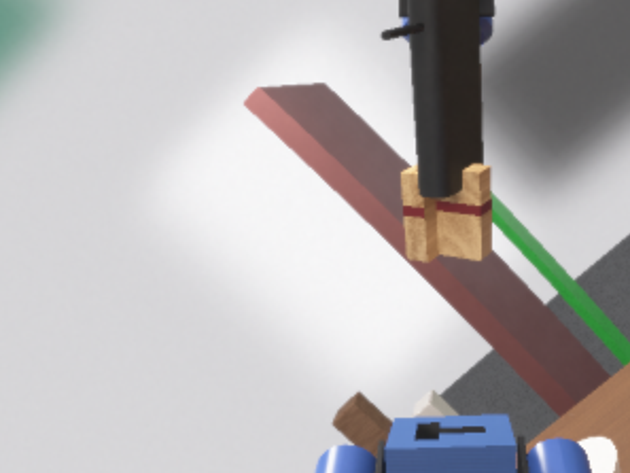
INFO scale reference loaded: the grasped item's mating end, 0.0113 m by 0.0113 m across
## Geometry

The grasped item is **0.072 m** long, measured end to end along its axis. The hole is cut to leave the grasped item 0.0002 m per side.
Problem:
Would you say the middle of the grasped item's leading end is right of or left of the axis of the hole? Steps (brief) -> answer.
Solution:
Tip at [455, 251], hole at [450, 430]
Gap along the axis ≈ 29.6 mm
Pushed straight in, it lands at [460, 429]
Its miss has a component of 9.8 px right
Scale that way ≈ 5.97 px/mm
Offset = 9.8 / 5.97 = 1.6 mm
Answer: right
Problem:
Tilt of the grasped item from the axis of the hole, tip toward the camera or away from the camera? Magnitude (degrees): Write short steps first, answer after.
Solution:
If it were straight, the grasped item would be seen about 88° from end-on
It's seen about 68° from end-on
Its rear end leans 88 - 68 = 20° toward the camera, so its tip points away from the camera
Answer: away, 20°
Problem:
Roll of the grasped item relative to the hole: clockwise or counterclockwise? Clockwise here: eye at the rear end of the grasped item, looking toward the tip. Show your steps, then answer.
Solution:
Across its tip, its midline runs from [426, 247] to [485, 256]
Matched to the hole, that would run from [421, 253] to [488, 250]
So it's rolled about 28° clockwise
Answer: clockwise
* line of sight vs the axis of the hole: 75°
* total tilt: 21°
